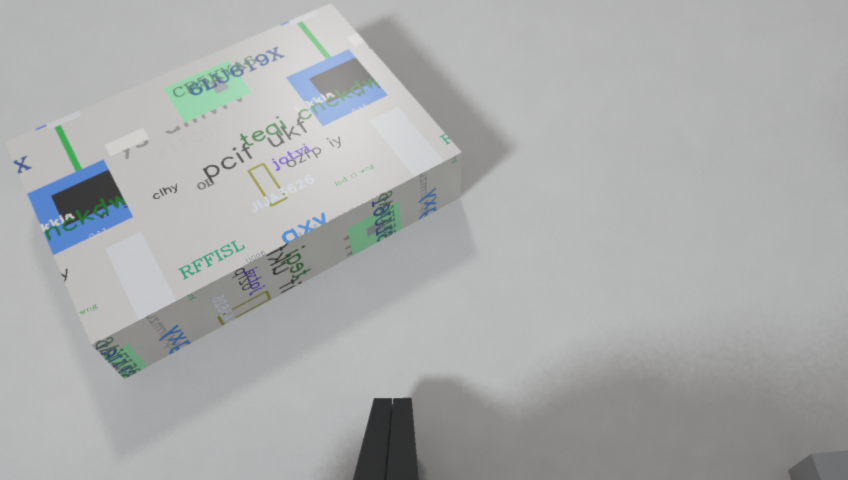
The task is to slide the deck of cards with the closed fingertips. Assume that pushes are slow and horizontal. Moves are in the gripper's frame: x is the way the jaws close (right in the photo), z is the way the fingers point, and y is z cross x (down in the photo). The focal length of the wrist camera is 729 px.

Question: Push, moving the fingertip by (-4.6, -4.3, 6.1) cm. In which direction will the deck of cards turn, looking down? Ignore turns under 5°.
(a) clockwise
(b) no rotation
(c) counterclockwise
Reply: b

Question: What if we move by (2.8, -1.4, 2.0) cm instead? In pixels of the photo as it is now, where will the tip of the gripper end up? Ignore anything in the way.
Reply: (515, 322)

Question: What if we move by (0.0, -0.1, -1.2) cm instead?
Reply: (390, 454)
